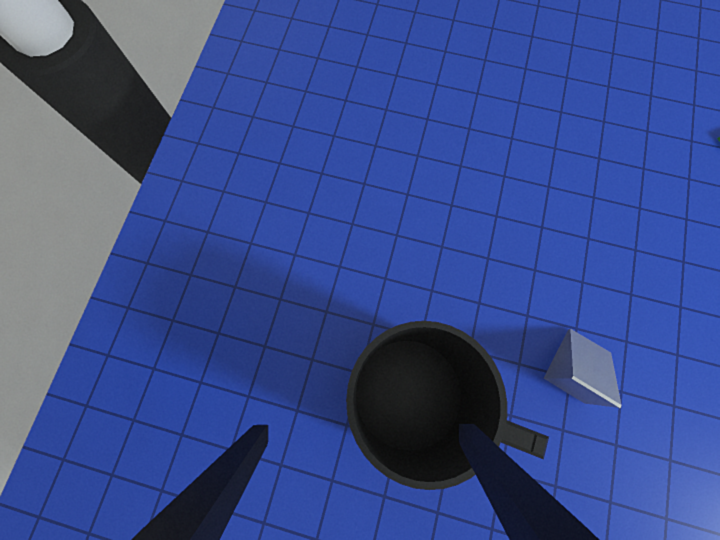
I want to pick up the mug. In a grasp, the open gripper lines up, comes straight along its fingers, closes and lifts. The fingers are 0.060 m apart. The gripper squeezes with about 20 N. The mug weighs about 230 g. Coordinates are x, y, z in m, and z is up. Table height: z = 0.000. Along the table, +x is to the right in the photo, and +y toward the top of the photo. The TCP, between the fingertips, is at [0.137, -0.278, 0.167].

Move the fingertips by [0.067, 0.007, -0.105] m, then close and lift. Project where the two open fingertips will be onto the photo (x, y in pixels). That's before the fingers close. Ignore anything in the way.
[427, 394] and [532, 393]

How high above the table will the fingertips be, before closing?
0.062 m

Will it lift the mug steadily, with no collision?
Yes
